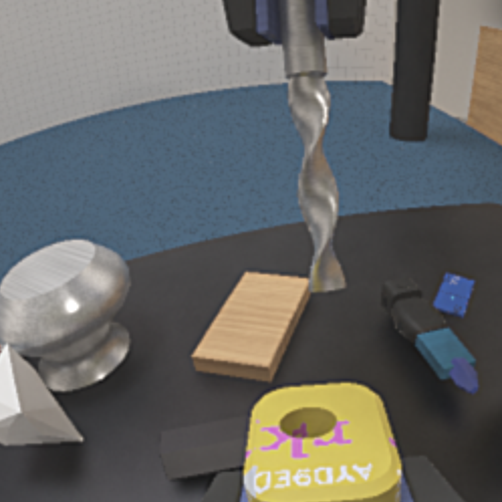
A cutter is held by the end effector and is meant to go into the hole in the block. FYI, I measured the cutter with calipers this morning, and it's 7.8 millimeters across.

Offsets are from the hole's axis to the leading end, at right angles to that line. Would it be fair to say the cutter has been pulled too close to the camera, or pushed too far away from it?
pushed
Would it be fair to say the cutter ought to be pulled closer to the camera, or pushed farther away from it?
pulled
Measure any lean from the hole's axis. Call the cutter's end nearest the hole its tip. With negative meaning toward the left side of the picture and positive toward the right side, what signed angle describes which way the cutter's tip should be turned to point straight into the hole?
-2.2°
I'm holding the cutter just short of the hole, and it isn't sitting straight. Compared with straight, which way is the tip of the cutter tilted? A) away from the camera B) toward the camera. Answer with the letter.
B
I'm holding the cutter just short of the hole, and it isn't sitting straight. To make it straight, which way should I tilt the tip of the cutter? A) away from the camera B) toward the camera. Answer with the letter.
A
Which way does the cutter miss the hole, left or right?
right
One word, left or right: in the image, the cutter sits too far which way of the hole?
right
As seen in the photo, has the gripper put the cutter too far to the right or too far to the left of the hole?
It has put it too far to the right.
